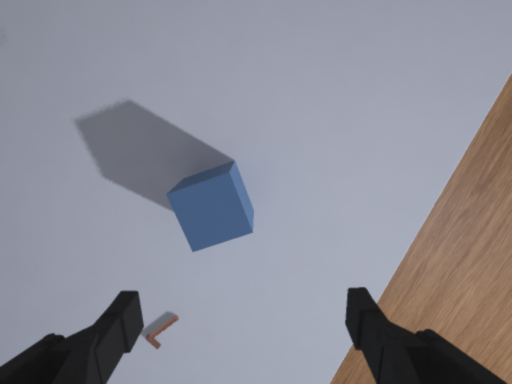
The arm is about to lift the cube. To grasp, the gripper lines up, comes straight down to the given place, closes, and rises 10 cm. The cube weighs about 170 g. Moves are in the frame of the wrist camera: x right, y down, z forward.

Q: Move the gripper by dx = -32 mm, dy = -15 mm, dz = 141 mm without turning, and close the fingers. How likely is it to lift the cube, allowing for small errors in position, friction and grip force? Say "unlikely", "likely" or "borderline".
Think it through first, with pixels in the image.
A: Open fingertips: (165, 237) and (270, 235)
Their height above the table: 19 mm
Way in: clear.
The fingers overlap it by 38 mm from their tips.
They meet a corner or a slope.
That's too steep for friction to hold.
Answer: unlikely
